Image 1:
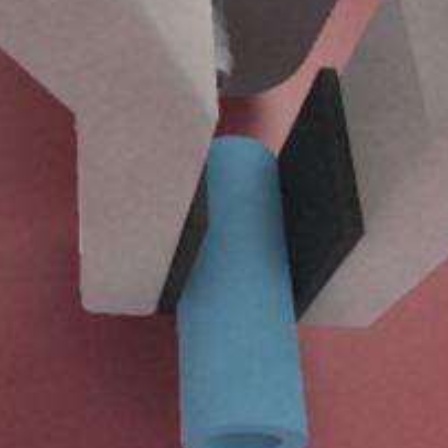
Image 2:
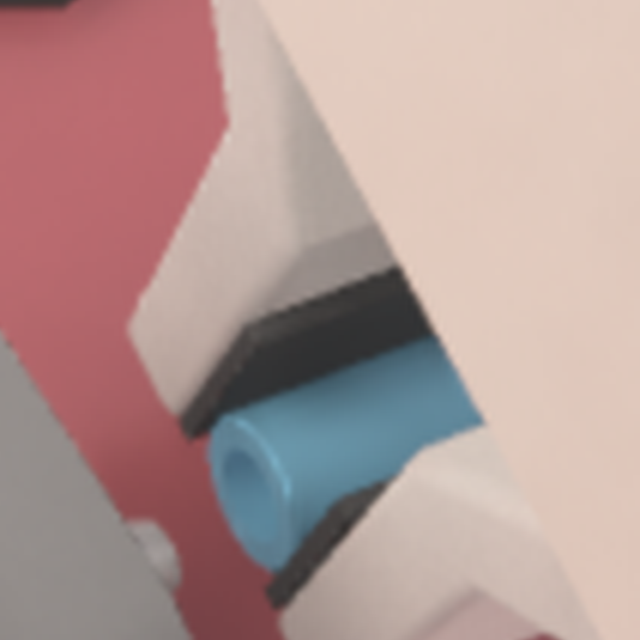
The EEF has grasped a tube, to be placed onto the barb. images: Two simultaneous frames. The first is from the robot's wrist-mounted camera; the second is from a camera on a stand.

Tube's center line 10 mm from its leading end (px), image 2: [378, 445]
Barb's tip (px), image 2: [158, 554]
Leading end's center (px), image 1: [224, 168]
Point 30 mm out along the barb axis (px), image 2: [525, 375]
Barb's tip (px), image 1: [207, 84]
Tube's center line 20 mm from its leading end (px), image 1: [235, 323]
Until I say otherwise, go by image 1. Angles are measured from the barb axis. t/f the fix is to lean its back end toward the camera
false
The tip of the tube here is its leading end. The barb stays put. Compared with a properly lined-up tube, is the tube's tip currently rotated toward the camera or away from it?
The tip is rotated 2° away from the camera.
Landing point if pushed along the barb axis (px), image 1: [214, 104]
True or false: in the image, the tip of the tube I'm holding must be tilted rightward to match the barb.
False
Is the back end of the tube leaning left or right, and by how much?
Left, 4°
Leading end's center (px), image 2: [251, 495]
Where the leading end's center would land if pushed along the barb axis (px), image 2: [133, 552]
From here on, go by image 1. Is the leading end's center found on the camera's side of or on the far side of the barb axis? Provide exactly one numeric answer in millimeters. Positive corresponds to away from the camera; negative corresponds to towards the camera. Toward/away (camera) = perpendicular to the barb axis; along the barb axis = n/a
+4
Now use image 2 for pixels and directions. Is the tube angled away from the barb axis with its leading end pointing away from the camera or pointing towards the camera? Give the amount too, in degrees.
2 deg away
